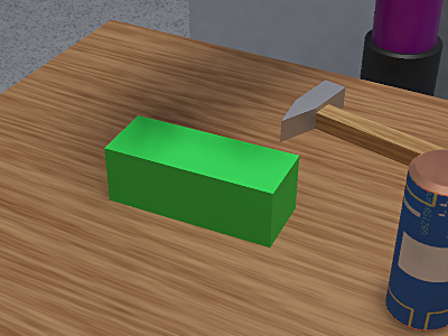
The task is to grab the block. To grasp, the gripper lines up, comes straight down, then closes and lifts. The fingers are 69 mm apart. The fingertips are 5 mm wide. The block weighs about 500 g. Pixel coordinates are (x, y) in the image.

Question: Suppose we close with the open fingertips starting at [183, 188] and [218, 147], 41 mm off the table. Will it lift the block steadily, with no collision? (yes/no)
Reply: yes
